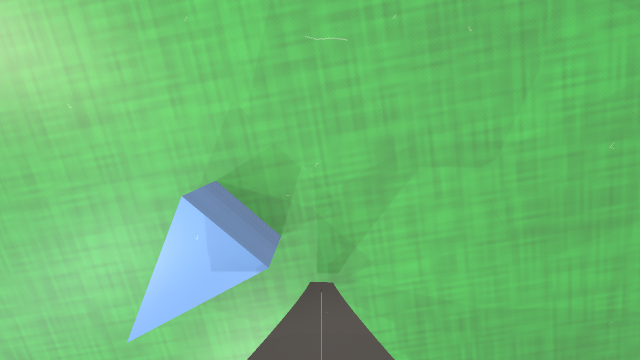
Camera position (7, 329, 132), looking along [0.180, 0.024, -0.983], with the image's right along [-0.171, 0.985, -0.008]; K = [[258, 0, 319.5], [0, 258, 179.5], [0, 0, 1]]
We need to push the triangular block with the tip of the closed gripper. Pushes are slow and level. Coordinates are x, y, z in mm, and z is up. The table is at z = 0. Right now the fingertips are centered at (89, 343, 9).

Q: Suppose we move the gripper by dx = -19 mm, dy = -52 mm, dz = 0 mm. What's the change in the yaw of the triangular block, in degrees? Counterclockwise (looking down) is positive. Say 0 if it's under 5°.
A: 27

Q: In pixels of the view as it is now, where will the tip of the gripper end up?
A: (227, 242)

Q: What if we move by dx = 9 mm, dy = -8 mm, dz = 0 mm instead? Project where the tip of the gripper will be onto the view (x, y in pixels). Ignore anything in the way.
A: (303, 303)

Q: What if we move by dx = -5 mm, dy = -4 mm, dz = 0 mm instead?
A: (316, 281)
